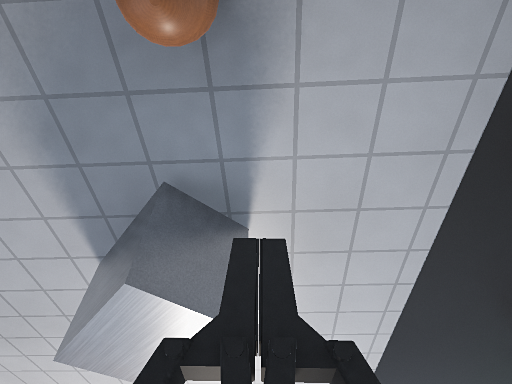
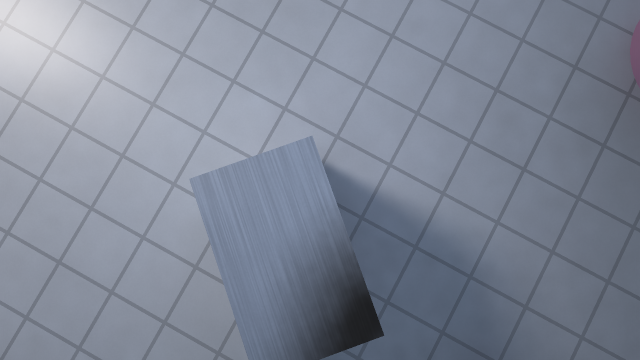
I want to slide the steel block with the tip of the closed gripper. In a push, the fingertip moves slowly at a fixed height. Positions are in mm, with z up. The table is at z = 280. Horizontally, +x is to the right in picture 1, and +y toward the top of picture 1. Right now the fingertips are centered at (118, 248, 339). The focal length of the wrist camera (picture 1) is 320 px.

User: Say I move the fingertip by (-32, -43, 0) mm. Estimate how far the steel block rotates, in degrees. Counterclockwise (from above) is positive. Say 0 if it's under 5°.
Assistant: 0

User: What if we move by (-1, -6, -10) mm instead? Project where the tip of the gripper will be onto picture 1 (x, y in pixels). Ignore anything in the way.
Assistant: (256, 237)

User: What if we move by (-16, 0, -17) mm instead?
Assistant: (218, 213)
